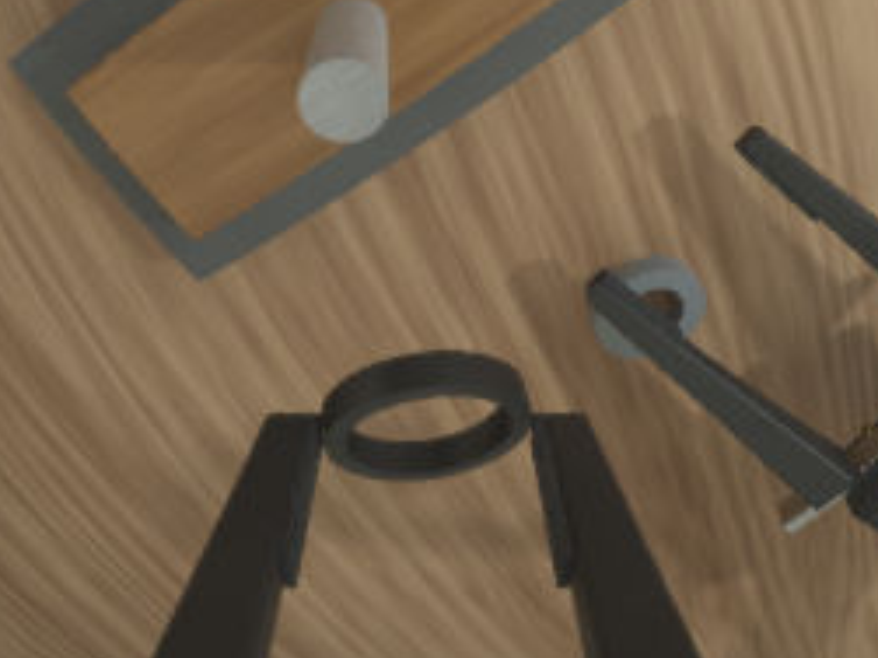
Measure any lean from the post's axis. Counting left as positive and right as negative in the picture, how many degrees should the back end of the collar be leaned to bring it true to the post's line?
6°
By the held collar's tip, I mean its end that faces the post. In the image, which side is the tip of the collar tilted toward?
Left
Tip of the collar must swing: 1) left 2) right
2
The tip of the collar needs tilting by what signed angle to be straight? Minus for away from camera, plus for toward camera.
-15°
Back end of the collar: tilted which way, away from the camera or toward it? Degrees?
Away from the camera, 15°
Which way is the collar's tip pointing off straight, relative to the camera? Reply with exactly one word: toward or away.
toward
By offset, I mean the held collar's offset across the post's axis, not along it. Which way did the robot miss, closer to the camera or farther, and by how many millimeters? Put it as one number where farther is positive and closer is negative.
+41 mm
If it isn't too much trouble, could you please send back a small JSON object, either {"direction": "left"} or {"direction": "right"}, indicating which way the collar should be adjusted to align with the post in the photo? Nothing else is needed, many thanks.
{"direction": "left"}
